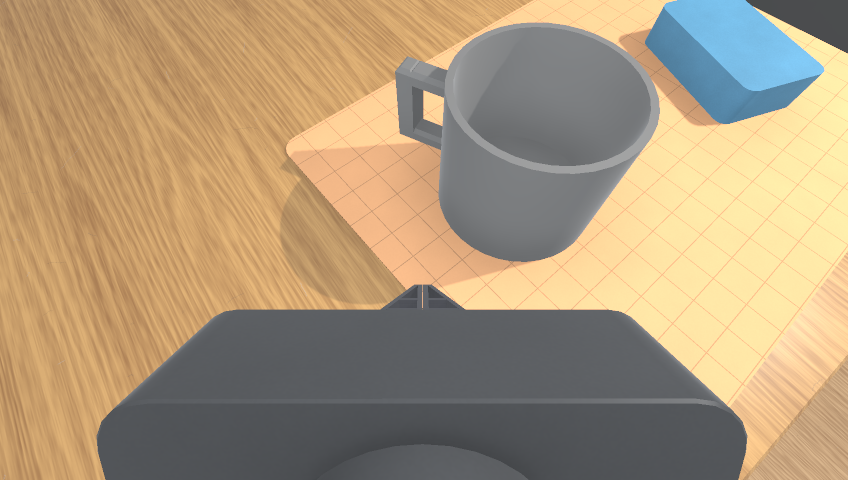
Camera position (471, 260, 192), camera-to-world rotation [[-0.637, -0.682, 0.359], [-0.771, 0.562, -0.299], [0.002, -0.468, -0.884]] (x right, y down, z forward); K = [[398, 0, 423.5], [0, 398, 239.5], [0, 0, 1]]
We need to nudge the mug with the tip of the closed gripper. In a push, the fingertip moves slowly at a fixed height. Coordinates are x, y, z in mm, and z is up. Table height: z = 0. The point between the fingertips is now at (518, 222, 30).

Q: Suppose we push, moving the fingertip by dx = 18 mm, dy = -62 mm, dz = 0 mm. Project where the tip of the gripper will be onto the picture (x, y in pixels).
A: (496, 189)

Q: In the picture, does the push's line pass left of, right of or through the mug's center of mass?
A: Through it

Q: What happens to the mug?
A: It slides along with almost no turn.

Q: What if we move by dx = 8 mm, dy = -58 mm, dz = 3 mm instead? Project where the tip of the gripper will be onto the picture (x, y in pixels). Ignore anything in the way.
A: (506, 203)

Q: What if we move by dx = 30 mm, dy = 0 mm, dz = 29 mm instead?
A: (375, 211)

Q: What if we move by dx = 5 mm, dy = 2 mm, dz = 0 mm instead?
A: (412, 286)

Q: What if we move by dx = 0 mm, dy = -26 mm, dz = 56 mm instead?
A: (483, 183)

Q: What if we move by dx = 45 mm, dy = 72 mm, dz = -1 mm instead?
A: (222, 317)

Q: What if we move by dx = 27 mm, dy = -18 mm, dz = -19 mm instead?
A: (416, 244)

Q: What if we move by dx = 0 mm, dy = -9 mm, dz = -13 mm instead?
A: (437, 290)
